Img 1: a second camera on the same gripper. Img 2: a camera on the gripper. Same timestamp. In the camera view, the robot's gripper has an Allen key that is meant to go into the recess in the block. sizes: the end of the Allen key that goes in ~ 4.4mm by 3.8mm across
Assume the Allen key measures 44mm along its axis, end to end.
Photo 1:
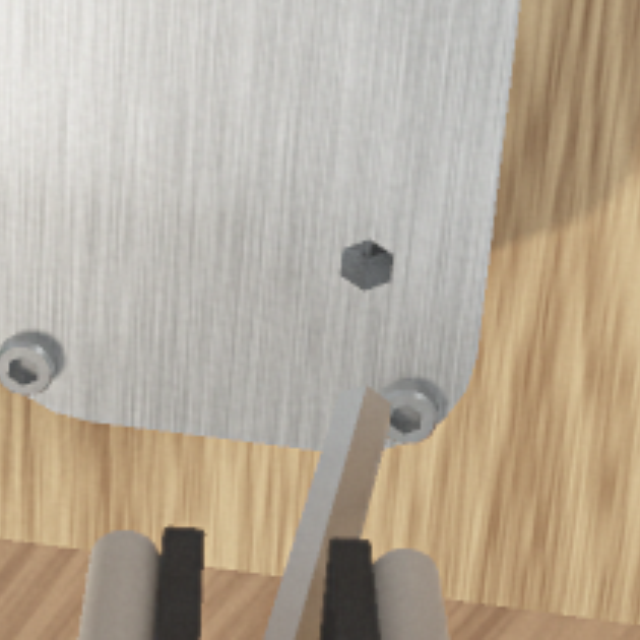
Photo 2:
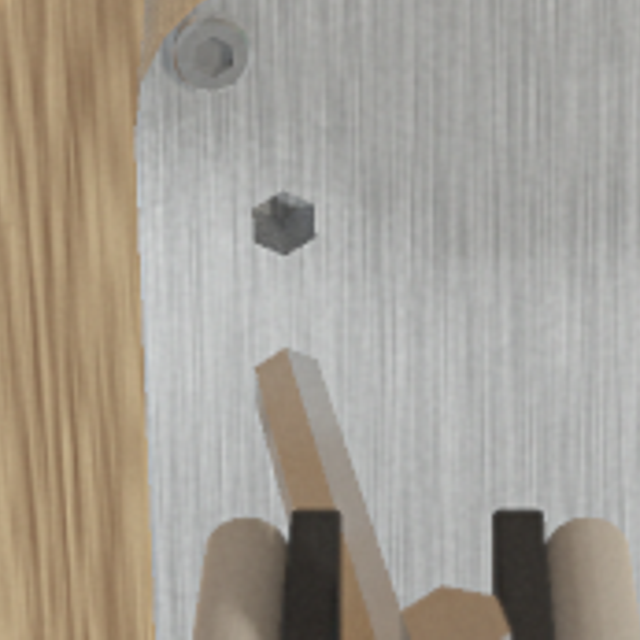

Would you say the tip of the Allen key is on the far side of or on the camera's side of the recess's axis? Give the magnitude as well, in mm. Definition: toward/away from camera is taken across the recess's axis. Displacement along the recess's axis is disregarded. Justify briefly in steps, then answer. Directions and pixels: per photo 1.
Photo 1: tip at (364, 408), recess at (366, 265)
Photo 2: tip at (285, 377), recess at (283, 223)
Let g be the gap along the axis, d the offset away from photo 1's camera, and s the offset to the right in photo 1
s ≈ 0.7 mm
In photo 1 it looks 10.1 mm out along the axis: 0.51 g + 0.86 d = 10.1
In photo 2 it looks 8.9 mm out along the axis: 0.46 g - 0.88 d - 0.04 s = 8.9
Solving: g = 19.6 mm, d = 0.1 mm
=> Far side, 0.1 mm

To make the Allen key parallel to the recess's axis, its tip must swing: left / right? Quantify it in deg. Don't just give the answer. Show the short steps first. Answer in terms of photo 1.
Tip at (364, 408)
20 mm back along its center line: (310, 601)
If it were straight, that would be at (349, 608)
The difference has a component of 39.5 px left
At about 16.29 px/mm, that's 39.5 / 16.29 = 2.4 mm
Its tail end leans asin(2.4 / 20) = 7° that way, so its tip points right
=> Left, 7°
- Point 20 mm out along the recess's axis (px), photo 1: (354, 410)
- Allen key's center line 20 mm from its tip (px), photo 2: (349, 591)
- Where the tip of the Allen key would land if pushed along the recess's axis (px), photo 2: (273, 223)
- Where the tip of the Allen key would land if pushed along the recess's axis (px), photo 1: (375, 267)
